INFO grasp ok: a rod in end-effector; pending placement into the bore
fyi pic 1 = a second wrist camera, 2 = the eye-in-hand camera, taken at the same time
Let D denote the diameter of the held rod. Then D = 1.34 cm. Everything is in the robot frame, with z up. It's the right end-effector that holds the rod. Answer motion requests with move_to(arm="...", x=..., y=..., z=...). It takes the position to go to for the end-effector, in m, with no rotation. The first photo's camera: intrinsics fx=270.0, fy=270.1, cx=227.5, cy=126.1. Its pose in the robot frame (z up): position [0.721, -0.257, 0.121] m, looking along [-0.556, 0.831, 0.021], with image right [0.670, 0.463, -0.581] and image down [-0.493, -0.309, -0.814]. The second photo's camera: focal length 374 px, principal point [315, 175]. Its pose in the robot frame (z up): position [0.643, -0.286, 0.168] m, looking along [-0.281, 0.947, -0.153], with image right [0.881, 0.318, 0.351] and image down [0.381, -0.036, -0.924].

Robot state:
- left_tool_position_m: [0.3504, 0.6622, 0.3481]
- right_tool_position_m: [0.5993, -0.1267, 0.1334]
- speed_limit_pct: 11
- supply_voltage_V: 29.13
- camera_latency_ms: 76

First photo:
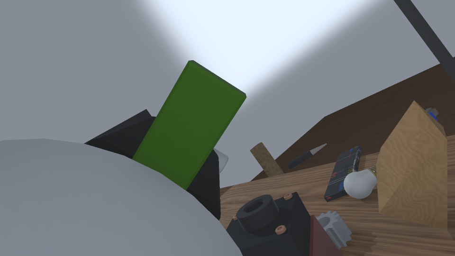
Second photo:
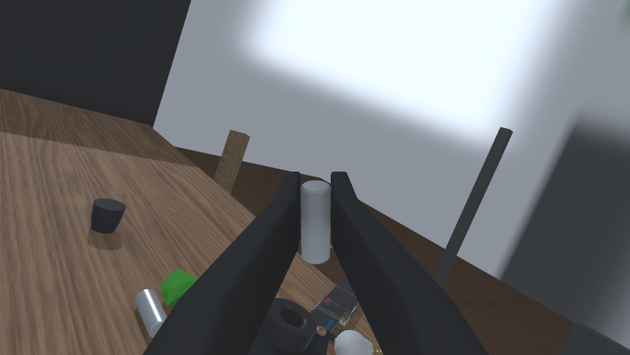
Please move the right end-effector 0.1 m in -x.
move_to(arm="right", x=0.4993, y=-0.1267, z=0.1334)
